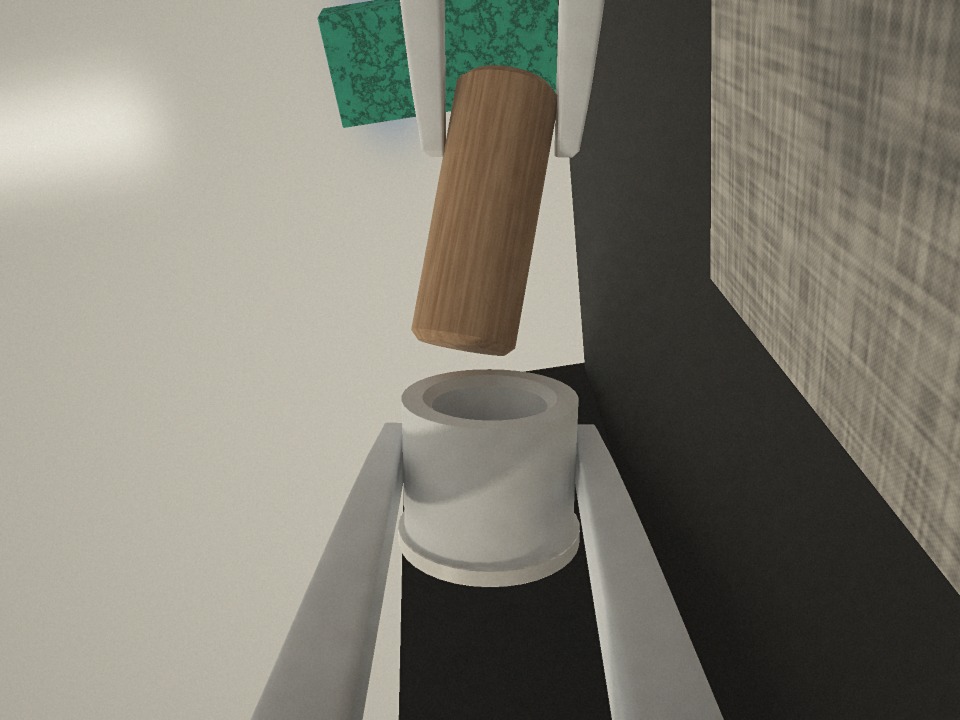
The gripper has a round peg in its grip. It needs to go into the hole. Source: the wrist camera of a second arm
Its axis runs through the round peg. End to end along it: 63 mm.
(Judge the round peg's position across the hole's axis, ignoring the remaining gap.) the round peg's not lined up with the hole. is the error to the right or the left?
to the left
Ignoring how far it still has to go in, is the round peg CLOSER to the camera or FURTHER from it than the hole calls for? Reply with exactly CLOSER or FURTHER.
FURTHER
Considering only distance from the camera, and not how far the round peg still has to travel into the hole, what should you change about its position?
Move it closer to the camera
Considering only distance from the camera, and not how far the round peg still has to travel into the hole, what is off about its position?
It is too far from the camera
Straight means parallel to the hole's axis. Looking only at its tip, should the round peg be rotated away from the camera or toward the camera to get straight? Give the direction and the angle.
Away from the camera, 21°
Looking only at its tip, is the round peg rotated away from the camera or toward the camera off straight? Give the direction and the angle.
Toward the camera, 21°
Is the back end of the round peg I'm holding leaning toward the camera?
No.
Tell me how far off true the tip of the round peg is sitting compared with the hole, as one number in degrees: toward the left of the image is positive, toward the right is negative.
10°
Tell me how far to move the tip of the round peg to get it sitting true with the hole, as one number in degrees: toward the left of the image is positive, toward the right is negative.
-10°
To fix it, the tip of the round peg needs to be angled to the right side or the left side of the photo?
It needs to be angled to the right side.
